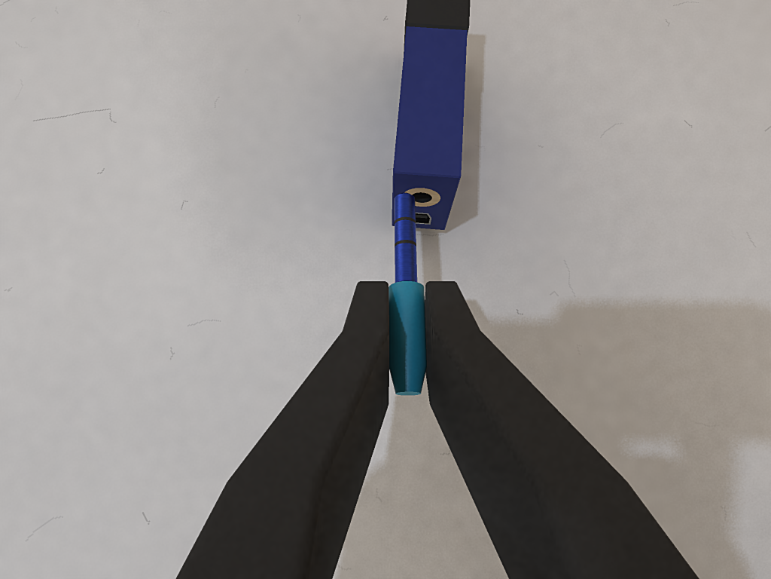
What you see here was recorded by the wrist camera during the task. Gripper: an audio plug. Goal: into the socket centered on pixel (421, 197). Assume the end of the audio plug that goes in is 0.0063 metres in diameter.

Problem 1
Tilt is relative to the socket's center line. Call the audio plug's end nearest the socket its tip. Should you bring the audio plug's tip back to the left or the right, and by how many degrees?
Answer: The right, 5.0°
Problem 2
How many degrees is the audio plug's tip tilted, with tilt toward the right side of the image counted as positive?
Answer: -5.0°
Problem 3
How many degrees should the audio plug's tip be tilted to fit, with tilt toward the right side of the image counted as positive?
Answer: 5.0°
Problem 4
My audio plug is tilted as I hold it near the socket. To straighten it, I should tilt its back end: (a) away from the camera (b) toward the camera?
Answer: a
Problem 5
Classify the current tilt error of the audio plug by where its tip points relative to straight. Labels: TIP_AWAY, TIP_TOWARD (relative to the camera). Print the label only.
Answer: TIP_AWAY
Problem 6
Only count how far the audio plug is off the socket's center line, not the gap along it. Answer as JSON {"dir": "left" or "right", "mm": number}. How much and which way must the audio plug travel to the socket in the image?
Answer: {"dir": "right", "mm": 5}
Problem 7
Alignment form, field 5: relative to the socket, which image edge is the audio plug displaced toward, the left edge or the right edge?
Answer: Left edge
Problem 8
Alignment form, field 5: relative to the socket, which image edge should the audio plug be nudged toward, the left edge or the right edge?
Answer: Right edge
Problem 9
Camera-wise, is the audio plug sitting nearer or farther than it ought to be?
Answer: nearer
